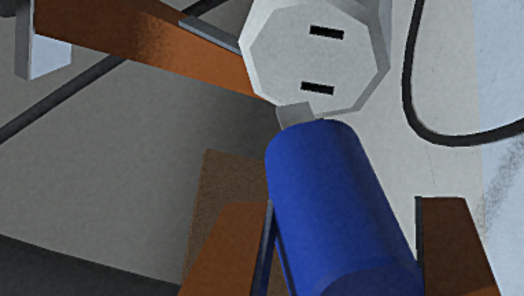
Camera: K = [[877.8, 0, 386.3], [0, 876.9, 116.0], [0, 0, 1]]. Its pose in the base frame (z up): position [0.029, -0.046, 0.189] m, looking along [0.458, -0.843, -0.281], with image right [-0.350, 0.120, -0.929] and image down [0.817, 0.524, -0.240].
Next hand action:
Tilt the held part's back end 17° left, pivoting on its tip. Turn it 13° clockwise, as seen from its back end. Shift the held part 2.5 mm right and 9.8 mm to the near side. Then guide it straight in.
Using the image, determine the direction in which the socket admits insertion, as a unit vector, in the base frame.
[0.00, -0.99, -0.14]
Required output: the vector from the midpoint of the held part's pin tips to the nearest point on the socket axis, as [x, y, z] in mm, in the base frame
[-10.0, 0.2, -1.1]
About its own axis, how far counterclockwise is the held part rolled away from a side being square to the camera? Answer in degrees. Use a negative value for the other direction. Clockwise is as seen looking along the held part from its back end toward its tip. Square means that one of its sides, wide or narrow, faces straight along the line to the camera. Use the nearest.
-11
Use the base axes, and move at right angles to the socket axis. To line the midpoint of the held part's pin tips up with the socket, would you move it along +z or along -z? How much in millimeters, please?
-z, 1.1 mm
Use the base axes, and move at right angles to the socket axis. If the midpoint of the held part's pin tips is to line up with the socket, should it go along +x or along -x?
-x
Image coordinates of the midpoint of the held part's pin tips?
(294, 134)
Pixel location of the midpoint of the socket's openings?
(322, 60)
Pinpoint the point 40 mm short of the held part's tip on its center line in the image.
(344, 271)
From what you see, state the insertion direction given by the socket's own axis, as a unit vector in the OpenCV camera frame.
[0.01, -0.48, 0.87]
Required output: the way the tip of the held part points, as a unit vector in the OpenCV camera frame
[-0.28, -0.52, 0.81]
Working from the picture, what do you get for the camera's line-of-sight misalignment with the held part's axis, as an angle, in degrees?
35°
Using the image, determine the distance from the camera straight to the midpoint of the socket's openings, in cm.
17.8 cm
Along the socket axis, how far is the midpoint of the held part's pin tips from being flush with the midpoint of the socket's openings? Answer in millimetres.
14.0 mm
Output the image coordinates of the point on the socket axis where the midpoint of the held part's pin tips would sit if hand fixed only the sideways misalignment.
(316, 92)
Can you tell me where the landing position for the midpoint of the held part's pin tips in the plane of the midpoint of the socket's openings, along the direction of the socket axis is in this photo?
(301, 100)
